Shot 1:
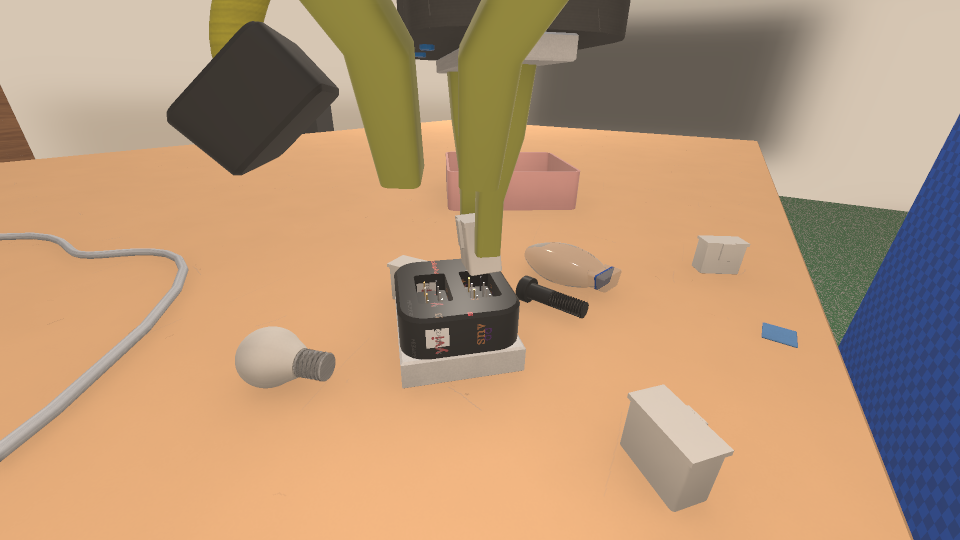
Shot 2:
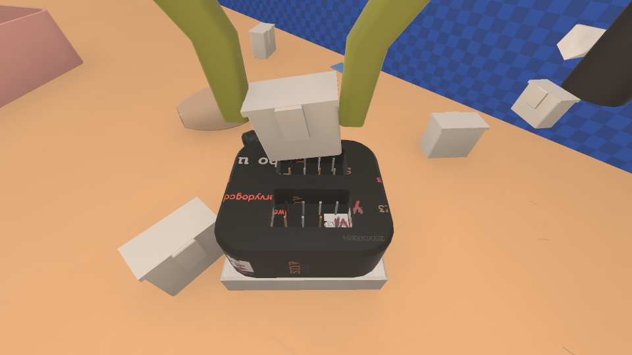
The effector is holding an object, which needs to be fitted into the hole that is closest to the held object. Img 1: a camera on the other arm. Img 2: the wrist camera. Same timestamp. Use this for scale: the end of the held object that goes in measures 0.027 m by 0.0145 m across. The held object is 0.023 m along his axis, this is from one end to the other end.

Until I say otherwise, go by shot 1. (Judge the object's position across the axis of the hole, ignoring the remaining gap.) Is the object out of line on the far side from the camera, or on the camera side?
On the far side from the camera, 2.9 mm.
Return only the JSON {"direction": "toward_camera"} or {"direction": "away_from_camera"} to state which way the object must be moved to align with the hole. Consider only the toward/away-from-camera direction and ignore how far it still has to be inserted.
{"direction": "toward_camera"}
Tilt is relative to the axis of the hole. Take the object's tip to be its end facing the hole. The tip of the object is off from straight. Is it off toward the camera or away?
toward
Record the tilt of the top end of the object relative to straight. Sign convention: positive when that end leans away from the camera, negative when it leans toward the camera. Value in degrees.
10°
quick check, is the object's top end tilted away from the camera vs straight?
yes
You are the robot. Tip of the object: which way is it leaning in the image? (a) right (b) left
a
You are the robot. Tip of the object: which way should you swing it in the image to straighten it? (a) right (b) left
b
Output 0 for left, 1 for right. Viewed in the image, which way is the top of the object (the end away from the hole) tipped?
0
